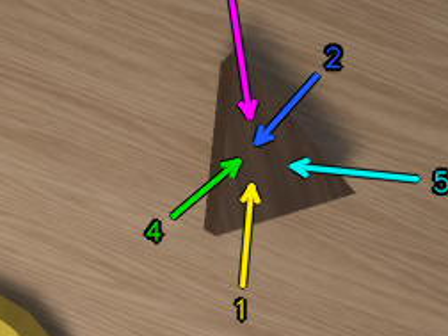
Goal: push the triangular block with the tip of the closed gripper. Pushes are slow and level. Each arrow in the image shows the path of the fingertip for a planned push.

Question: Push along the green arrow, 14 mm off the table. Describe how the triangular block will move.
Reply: It slides along with almost no turn.
